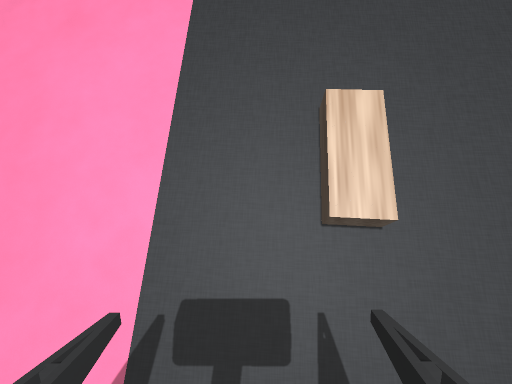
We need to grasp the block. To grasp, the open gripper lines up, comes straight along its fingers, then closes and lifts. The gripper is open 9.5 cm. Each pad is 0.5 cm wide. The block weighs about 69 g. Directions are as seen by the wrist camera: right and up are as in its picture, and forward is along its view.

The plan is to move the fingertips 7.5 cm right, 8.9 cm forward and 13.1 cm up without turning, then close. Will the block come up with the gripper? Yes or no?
No
